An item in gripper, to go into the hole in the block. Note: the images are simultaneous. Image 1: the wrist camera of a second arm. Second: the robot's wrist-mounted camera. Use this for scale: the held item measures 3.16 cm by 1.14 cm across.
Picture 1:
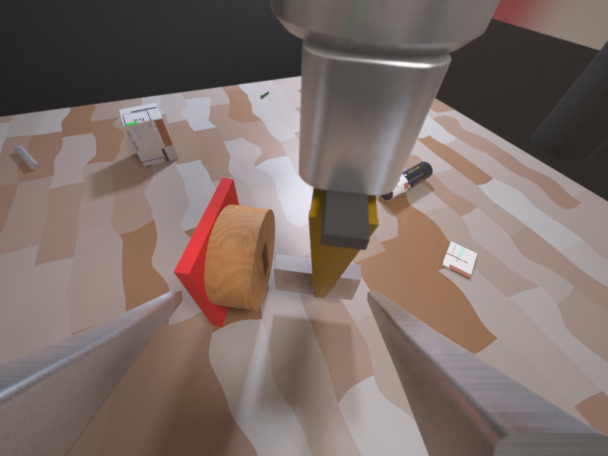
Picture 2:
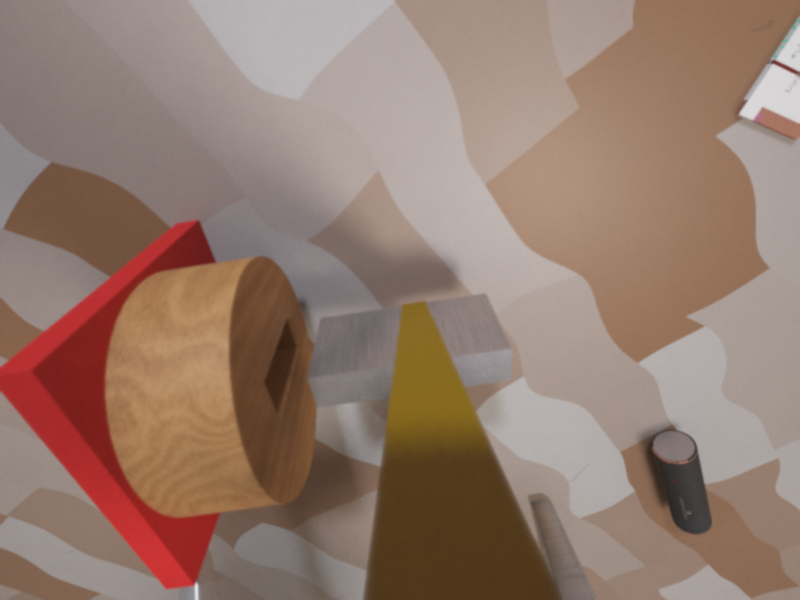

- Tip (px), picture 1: [276, 272]
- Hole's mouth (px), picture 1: [266, 259]
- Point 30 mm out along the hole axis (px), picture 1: [307, 265]
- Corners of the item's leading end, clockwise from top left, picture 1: [276, 254], [278, 276], [275, 289], [273, 268]
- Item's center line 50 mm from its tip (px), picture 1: [345, 282]
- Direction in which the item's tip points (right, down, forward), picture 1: [-0.99, -0.12, 0.05]
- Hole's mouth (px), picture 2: [284, 362]
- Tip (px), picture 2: [318, 359]
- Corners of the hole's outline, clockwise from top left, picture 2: [289, 316], [299, 346], [279, 416], [266, 383]
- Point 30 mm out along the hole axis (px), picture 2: [383, 347]
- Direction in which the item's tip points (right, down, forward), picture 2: [-0.99, 0.15, 0.04]
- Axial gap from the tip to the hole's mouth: 8.2 mm
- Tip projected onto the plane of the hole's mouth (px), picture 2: [293, 363]
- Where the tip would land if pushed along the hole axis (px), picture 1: [264, 271]
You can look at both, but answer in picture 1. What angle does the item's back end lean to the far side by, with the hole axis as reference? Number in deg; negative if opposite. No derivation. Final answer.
0.0
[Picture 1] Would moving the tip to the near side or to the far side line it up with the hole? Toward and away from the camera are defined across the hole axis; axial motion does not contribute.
Near side
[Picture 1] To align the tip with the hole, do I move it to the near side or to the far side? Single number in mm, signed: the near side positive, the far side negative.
3.0
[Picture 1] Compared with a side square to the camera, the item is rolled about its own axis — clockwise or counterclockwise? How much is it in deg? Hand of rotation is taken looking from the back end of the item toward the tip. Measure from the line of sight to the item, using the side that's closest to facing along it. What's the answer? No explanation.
Clockwise, 28.3°
